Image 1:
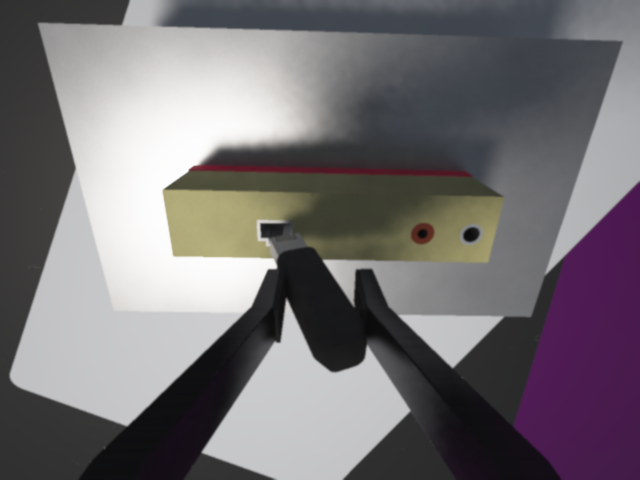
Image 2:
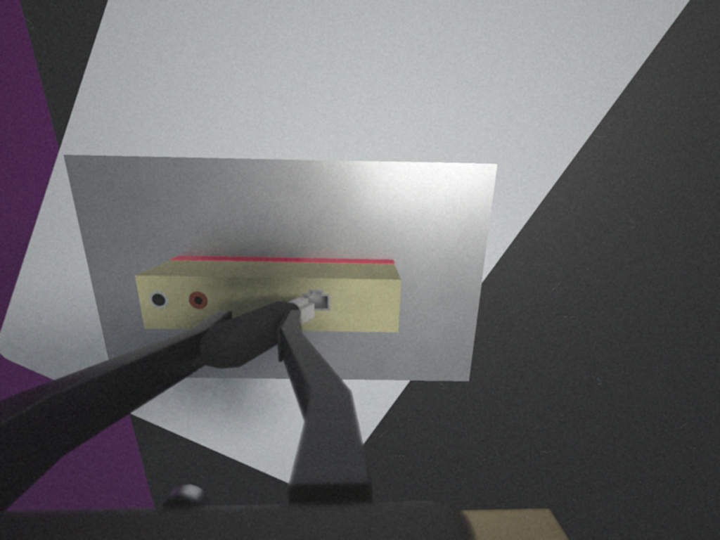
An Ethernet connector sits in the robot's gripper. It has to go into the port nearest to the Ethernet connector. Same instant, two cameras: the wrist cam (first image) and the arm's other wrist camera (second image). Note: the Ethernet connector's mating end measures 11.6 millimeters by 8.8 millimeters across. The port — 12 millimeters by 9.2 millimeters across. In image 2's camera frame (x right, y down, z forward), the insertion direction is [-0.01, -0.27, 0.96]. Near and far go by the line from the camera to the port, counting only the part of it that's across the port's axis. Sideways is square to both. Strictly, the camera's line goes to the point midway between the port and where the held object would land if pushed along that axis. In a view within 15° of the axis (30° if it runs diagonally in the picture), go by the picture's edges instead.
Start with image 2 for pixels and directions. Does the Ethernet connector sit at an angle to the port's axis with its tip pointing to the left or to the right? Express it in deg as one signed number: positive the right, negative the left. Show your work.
Tip at [304, 308]
50 mm back along its center line: [229, 344]
If it were straight, that would be at [279, 367]
The difference has a component of 56.8 px to the left
At about 3.04 px/mm, that's 56.8 / 3.04 = 18.7 mm
Its back end leans asin(18.7 / 50) = 22° that way, so its tip points to the right
Answer: 22

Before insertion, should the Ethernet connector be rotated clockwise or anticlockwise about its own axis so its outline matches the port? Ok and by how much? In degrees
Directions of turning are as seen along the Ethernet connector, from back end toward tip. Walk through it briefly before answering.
Across its tip, its midline runs from [303, 299] to [304, 317]
Matched to the port, that would run from [304, 299] to [303, 317]
So it's rolled about 1° anticlockwise
Answer: clockwise, 1 degree
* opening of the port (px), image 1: [274, 230]
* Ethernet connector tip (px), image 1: [284, 242]
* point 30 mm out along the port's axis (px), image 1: [265, 266]
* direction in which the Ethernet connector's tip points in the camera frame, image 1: [-0.36, -0.50, 0.79]
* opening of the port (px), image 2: [316, 302]
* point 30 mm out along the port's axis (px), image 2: [307, 328]
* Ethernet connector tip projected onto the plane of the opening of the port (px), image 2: [307, 301]
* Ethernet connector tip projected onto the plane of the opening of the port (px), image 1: [286, 232]

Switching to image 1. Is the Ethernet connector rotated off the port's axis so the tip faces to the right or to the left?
left

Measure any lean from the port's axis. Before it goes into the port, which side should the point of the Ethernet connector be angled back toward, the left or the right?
It should be angled back toward the right.
